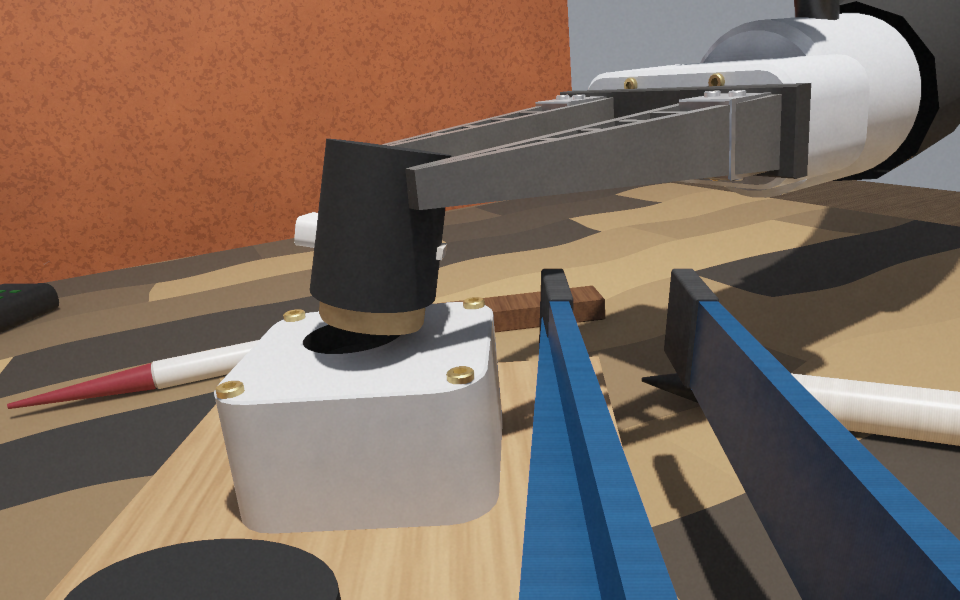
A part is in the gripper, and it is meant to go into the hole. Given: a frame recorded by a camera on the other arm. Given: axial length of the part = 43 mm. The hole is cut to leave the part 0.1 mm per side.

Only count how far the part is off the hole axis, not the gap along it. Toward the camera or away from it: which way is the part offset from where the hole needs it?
Toward
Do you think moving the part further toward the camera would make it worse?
Yes
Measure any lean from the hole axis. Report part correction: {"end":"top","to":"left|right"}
{"end":"top","to":"left"}
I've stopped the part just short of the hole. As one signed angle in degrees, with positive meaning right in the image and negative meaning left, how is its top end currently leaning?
13.9°
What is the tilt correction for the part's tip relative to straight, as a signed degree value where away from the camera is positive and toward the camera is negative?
+3.6°
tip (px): [371, 321]
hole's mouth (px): [353, 334]
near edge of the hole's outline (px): [355, 352]
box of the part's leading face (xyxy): [321, 308, 420, 335]
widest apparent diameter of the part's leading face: 100 px
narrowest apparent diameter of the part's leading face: 24 px
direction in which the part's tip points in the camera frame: [-0.14, 0.97, 0.20]
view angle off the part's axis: 75.8 deg
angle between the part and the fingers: 75.8 deg
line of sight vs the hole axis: 70.8 deg
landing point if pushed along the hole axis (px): [374, 342]
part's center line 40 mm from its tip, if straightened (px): [348, 161]
